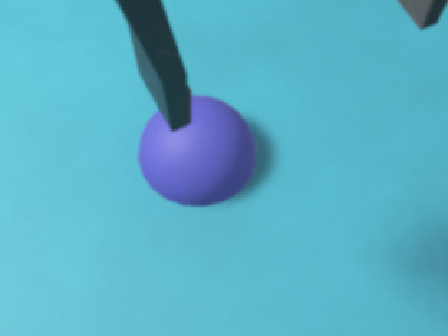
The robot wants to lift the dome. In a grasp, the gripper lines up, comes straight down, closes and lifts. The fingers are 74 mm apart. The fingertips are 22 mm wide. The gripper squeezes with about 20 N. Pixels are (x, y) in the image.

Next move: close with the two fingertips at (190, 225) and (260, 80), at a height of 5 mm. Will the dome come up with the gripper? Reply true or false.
true
